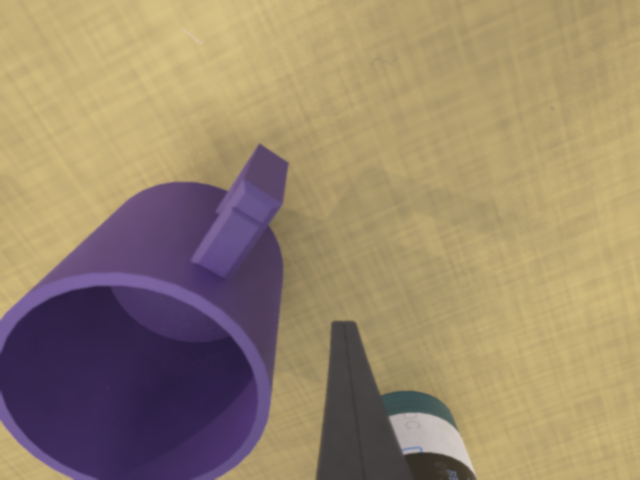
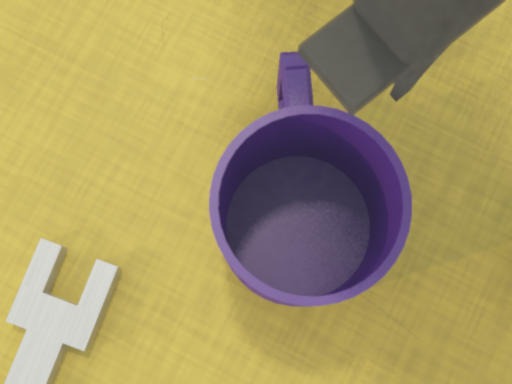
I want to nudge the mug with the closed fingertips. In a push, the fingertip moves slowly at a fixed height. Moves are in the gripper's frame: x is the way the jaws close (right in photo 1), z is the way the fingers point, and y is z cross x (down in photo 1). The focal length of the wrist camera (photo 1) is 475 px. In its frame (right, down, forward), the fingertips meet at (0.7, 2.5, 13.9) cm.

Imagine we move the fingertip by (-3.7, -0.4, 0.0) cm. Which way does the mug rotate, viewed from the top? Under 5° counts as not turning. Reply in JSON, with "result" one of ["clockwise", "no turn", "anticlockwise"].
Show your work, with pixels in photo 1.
The push goes from (343, 325) to (215, 315).
In photo 1, it goes mostly left.
The center of mass is at (181, 297). Projected to the push's height, it's at (155, 350).
The push's line passes above the center of mass.
Pushing left, above the center of mass, turns it counterclockwise.
Answer: {"result": "anticlockwise"}

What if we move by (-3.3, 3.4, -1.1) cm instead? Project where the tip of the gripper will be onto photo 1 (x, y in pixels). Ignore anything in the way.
(231, 444)

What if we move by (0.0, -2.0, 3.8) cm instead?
(336, 214)

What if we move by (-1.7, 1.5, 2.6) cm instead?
(290, 319)

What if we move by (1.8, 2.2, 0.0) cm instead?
(397, 383)
